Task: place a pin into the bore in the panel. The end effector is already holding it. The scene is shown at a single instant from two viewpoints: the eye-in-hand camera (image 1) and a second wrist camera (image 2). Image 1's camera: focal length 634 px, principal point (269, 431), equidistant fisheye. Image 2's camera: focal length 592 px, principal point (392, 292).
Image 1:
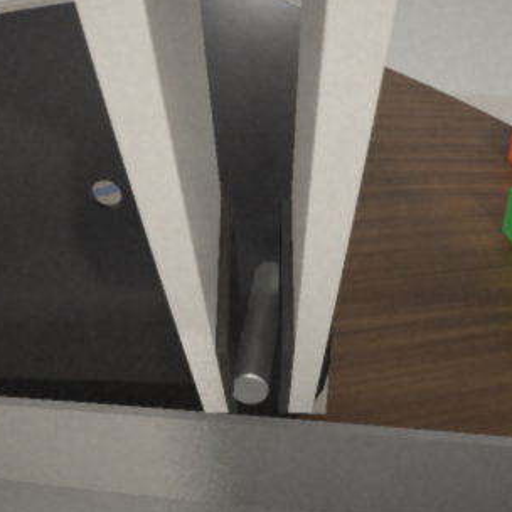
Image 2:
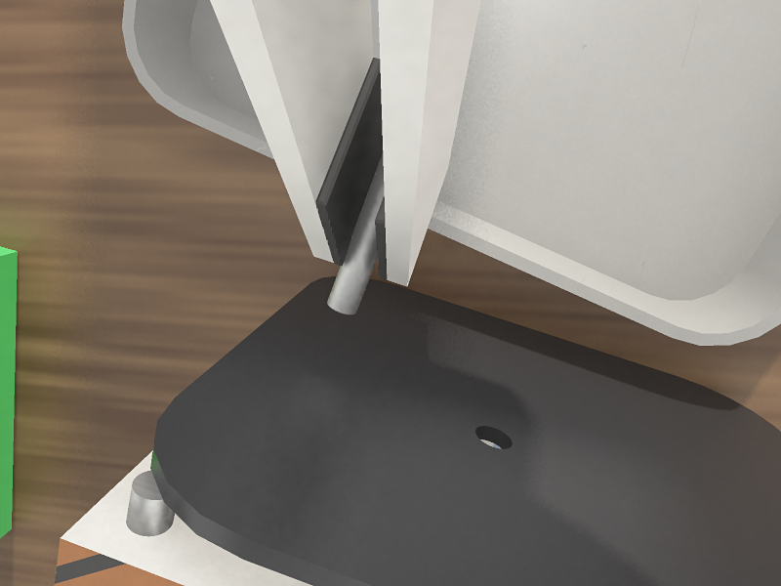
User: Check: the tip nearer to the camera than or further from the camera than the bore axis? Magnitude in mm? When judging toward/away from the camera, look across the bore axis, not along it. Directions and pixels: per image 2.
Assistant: 14 mm further
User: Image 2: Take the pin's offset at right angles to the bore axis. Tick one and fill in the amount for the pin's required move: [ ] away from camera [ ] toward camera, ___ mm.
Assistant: Toward camera, 14 mm
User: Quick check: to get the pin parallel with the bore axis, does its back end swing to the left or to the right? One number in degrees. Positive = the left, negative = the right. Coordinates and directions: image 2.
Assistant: +5
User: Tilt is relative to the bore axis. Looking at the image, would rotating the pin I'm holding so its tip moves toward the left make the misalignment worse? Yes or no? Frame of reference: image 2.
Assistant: Yes
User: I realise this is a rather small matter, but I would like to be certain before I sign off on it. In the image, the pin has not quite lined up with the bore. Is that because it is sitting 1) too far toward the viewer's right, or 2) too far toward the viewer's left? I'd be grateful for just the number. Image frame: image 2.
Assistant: 2
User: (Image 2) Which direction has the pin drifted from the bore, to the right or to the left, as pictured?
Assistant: It has drifted to the left.
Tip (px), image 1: (270, 274)
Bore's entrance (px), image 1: (105, 195)
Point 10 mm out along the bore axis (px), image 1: (92, 217)
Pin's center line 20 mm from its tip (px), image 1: (258, 337)
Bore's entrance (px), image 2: (493, 437)
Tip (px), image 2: (341, 308)
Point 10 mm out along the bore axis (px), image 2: (515, 380)
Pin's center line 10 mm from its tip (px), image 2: (361, 256)
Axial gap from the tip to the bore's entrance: 7 mm
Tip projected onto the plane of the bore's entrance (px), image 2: (332, 343)
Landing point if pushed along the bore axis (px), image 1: (270, 256)
